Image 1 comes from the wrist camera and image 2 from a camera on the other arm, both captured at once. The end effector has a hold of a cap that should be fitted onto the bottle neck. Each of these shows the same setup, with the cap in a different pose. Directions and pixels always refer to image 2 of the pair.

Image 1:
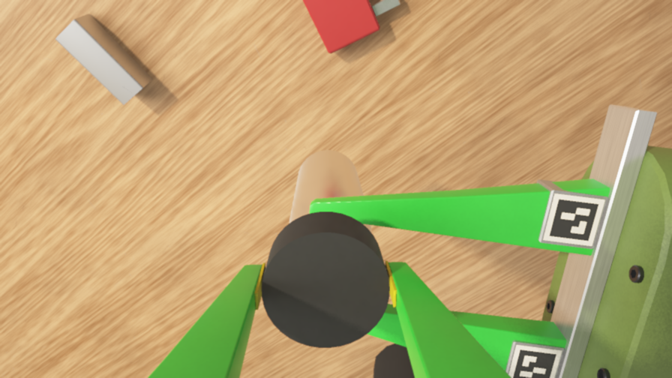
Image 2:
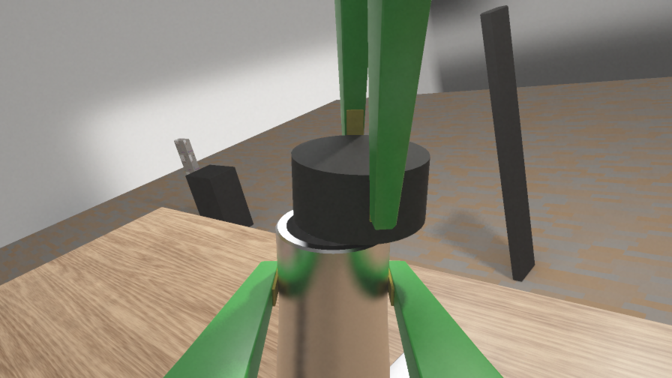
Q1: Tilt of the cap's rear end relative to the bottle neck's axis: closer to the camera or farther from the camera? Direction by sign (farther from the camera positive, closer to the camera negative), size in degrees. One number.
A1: 0.0

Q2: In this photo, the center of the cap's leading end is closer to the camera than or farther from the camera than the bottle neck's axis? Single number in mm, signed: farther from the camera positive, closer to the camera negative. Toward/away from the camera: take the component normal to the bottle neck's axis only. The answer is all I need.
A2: 3

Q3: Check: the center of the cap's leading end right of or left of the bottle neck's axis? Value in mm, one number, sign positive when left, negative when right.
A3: -6

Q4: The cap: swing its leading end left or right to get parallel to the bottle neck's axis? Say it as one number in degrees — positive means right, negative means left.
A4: 0.0

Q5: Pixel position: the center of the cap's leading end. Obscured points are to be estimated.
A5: (358, 215)

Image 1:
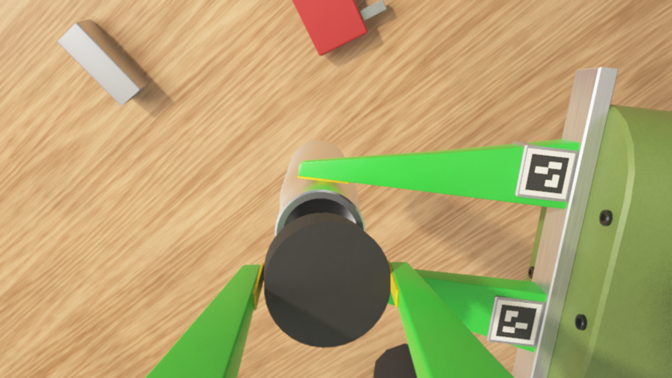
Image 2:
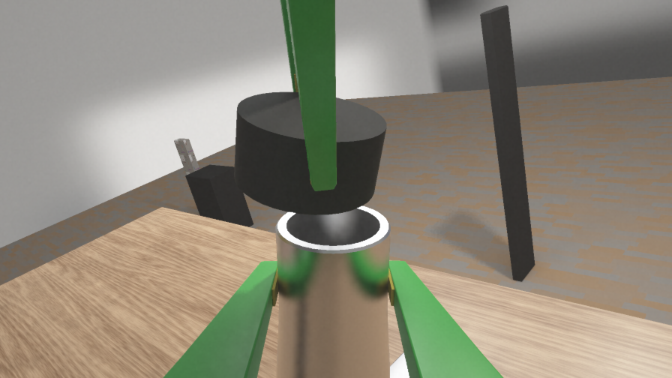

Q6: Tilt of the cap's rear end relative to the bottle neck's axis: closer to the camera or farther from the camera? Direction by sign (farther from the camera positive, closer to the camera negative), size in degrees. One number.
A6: -5.7

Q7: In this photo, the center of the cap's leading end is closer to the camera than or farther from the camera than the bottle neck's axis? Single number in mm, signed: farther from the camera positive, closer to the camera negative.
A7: -1

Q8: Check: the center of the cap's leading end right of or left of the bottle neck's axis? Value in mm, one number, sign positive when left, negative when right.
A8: 7

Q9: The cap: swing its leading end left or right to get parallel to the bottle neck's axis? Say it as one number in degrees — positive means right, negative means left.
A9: 7.3

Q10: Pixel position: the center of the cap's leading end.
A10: (305, 180)
